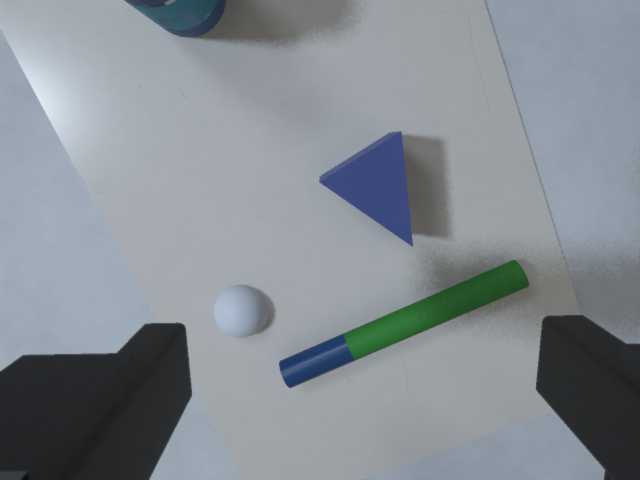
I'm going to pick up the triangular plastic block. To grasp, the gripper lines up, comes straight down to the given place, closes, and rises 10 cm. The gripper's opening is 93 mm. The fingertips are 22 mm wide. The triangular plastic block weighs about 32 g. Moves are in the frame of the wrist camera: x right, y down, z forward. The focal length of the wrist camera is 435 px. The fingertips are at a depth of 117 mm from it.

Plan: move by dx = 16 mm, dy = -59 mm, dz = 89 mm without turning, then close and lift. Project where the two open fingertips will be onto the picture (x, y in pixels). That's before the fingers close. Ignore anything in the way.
(280, 184) and (477, 180)

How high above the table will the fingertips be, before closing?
25 mm

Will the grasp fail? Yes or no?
No

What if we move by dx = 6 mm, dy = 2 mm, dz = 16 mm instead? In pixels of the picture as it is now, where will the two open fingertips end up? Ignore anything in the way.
(224, 352) and (529, 346)

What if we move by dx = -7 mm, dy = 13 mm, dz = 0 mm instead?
(162, 406) and (508, 400)
